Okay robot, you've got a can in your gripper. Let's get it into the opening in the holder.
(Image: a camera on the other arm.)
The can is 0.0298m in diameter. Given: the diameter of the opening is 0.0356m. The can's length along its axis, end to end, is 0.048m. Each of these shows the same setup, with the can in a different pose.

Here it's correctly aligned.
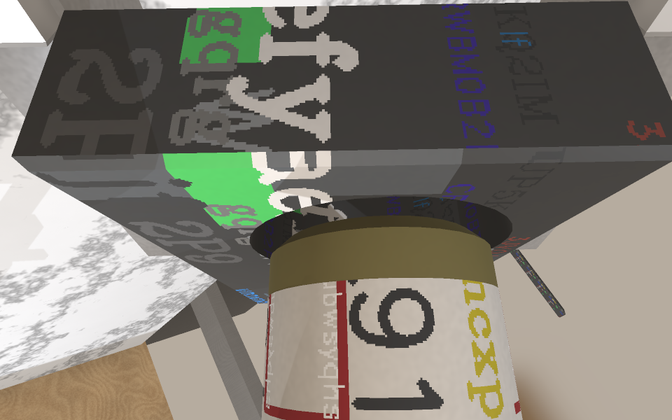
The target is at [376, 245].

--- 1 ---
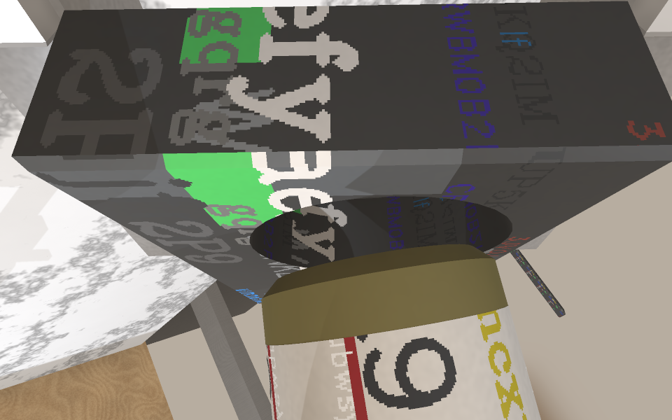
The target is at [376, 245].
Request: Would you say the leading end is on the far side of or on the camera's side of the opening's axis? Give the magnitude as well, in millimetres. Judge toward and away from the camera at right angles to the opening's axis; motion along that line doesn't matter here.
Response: camera's side, 2 mm
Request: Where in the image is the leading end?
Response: [373, 267]
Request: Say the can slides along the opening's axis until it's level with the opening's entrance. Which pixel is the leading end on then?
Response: [371, 241]

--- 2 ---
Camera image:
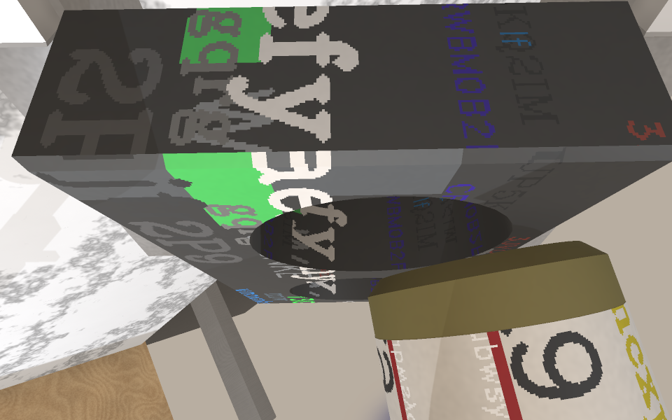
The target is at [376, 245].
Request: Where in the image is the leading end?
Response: [471, 263]
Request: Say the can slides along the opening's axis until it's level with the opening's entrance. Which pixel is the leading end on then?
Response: [468, 242]

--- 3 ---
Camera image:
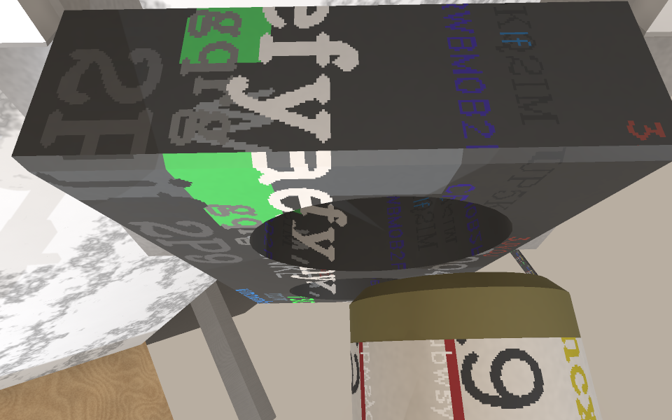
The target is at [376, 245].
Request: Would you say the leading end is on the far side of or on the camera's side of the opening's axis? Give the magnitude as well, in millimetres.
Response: far side, 6 mm
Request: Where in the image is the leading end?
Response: [449, 289]
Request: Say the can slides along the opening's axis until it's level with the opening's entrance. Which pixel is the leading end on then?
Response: [444, 251]

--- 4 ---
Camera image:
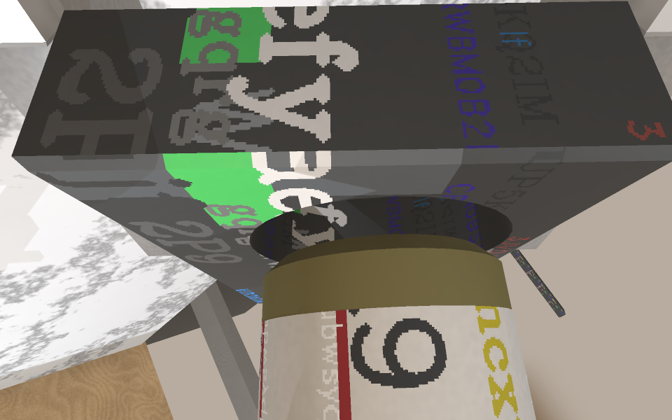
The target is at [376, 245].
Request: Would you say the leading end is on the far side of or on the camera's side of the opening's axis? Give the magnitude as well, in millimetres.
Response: camera's side, 3 mm
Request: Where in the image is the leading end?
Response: [378, 263]
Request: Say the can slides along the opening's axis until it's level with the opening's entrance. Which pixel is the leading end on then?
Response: [376, 240]

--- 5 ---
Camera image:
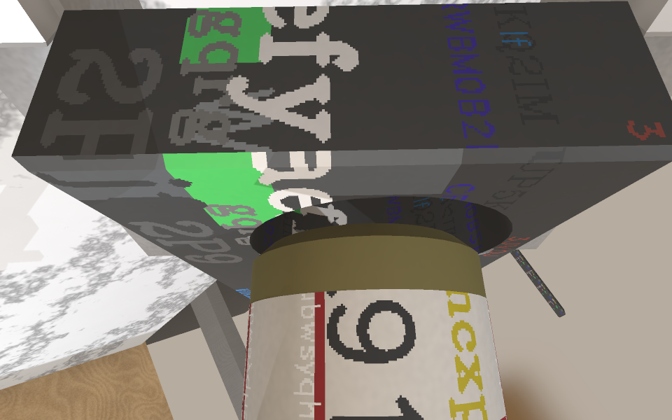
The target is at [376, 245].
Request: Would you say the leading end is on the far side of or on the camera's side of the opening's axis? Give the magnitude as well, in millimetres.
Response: camera's side, 1 mm
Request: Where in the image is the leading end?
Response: [363, 253]
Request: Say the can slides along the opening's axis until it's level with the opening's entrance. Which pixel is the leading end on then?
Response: [362, 244]

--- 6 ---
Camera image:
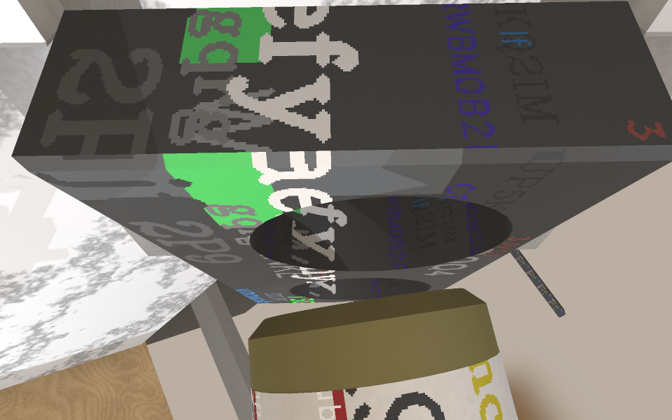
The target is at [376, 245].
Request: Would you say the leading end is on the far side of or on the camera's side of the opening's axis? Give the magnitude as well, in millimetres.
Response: camera's side, 1 mm
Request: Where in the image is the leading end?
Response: [363, 305]
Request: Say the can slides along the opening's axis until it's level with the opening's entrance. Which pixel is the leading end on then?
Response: [360, 243]

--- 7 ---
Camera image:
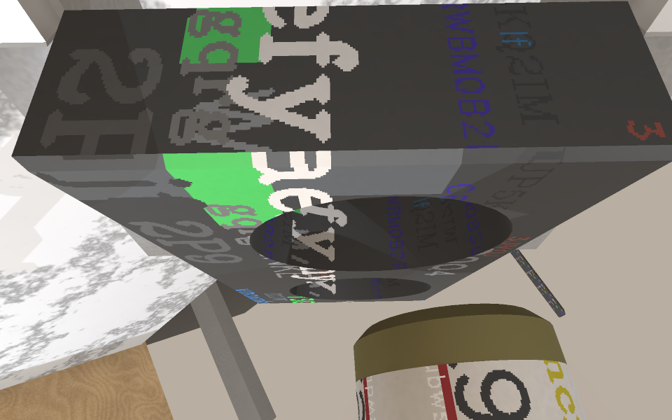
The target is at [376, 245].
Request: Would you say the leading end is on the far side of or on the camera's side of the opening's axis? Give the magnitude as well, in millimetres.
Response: far side, 13 mm
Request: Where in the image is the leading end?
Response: [445, 328]
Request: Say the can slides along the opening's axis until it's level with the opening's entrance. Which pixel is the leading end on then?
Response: [436, 261]
